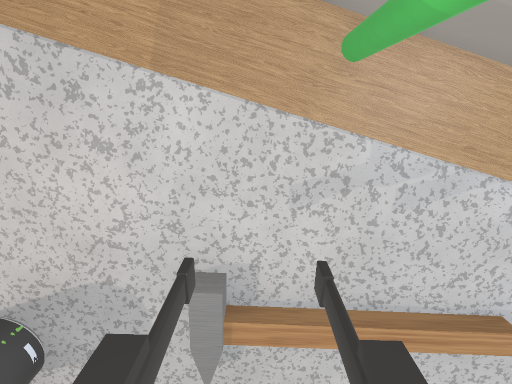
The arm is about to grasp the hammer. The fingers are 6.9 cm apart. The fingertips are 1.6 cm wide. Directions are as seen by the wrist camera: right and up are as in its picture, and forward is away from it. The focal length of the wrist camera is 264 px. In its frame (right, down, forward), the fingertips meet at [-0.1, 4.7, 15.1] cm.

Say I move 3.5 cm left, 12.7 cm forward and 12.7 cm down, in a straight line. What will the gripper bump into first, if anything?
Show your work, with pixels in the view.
Path of the gripper's tip: [255, 273] to [222, 357]
Height above the table: 6.1 cm to -2.1 cm
After 7.8 cm, a finger hits the hammer at [191, 329].
Answer: The hammer

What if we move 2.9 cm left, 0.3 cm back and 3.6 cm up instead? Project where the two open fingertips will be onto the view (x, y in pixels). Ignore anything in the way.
[141, 208] and [264, 211]

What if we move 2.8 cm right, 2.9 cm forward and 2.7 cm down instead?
[245, 298] and [346, 301]

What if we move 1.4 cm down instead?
[195, 296] and [315, 299]
